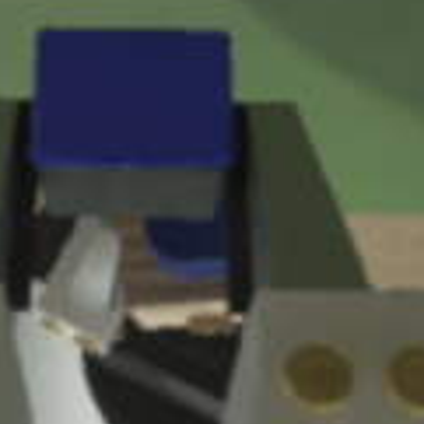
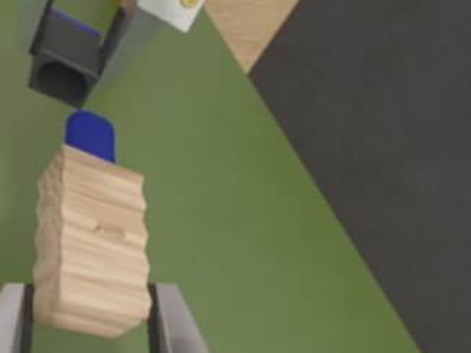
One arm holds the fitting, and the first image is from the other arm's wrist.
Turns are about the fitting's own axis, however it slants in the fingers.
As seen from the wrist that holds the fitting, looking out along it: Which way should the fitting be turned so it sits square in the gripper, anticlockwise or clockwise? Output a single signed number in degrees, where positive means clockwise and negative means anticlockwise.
-30

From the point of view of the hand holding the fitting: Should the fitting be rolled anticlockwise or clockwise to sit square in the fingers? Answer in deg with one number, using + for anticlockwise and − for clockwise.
30

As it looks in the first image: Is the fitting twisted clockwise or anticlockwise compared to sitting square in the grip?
Anticlockwise

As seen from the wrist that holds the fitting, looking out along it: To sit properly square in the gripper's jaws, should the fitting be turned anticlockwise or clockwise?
Anticlockwise
